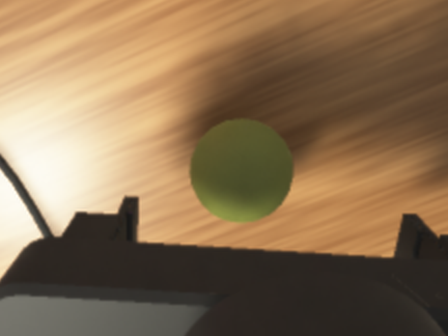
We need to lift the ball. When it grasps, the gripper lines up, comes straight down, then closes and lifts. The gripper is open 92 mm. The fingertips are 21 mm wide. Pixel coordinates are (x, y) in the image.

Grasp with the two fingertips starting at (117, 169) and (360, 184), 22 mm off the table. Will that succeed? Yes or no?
Yes
